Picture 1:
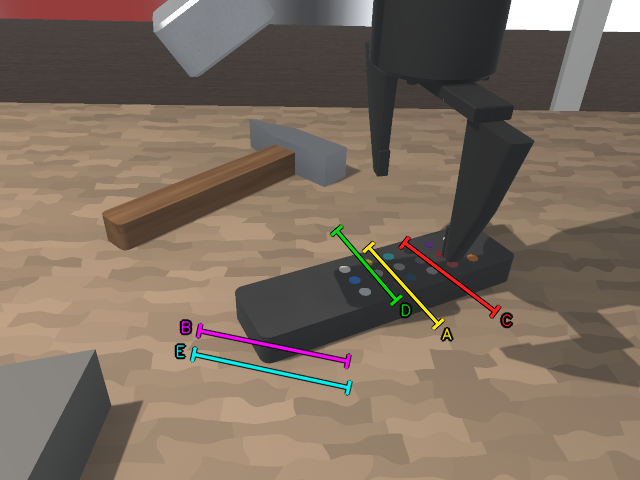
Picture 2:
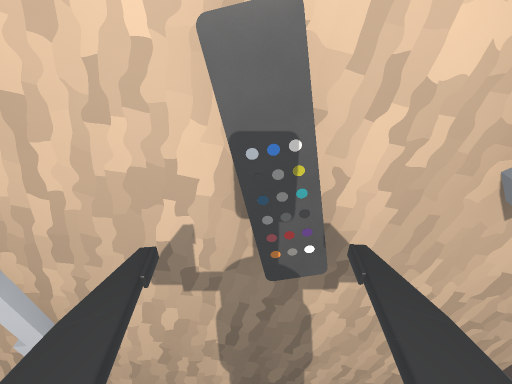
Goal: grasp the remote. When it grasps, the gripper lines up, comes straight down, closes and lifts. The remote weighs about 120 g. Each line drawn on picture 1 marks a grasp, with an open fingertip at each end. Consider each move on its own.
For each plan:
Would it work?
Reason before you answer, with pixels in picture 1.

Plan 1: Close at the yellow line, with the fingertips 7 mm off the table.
Open fingertips: [368, 247] and [438, 324]
Way in: clear.
The fingers overlap it by 12 mm from their tips.
Width at the pads: 46 mm
Once gripped, the pads press on it head-on.
Weight: about 120 g
Center of mass: [381, 283], 13 mm horizontally from the middle of where it's gripped
The pads can hold that.
Answer: Yes

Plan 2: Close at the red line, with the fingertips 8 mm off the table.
Open fingertips: [404, 242] and [495, 311]
Way in: clear.
The fingers overlap it by 11 mm from their tips.
Width at the pads: 47 mm
Once gripped, the pads press on it about 5° from head-on.
Weight: about 120 g
Center of mass: [381, 283], 44 mm horizontally from the middle of where it's gripped
The pads can hold that.
Answer: Yes
